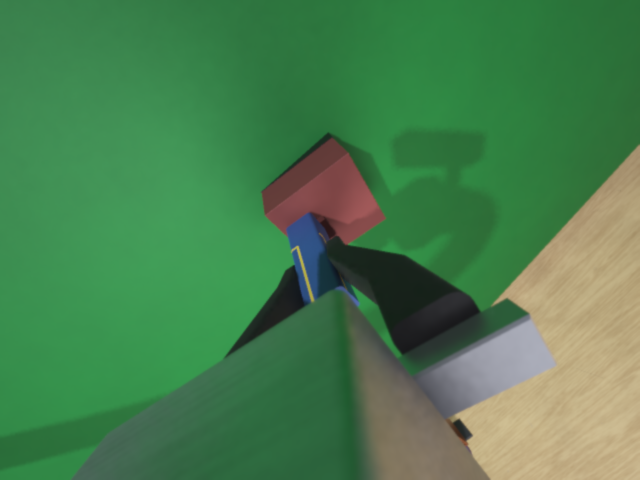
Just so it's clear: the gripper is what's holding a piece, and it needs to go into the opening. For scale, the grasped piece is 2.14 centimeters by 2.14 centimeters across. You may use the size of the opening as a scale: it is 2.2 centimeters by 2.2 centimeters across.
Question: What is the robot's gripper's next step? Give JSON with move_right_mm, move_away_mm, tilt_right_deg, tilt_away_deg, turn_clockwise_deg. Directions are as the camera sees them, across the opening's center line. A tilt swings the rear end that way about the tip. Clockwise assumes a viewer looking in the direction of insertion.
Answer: {"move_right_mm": 7.0, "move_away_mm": 8.8, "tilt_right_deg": 0, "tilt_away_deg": 0, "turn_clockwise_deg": 0}

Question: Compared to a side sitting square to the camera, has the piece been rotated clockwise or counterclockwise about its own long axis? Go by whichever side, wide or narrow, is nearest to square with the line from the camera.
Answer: counterclockwise
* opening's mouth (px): [318, 233]
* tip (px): [306, 229]
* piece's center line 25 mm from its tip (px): [314, 252]
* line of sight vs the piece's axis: 36°
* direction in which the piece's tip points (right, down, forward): [-0.24, -0.59, 0.77]
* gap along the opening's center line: 2 mm
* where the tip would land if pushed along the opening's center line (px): [305, 228]
